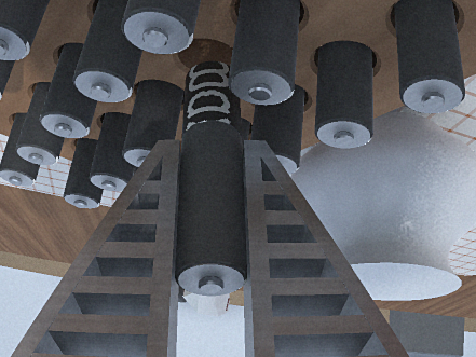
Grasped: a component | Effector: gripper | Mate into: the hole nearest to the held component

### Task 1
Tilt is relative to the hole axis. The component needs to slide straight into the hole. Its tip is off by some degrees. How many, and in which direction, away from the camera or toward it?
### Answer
16 degrees, away from the camera.

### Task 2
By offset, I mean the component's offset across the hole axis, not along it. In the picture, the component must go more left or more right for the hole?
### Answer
More left

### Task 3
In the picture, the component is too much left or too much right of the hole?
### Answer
Too much right

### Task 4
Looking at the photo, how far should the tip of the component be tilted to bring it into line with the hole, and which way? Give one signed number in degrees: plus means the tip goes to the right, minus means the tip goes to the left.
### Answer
6°

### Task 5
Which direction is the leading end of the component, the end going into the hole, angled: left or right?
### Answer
left

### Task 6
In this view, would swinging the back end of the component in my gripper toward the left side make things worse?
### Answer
No

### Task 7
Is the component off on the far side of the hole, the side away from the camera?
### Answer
Yes

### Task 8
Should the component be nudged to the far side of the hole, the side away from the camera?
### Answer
No

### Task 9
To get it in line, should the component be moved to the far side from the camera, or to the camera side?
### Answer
To the camera side, 1 mm.
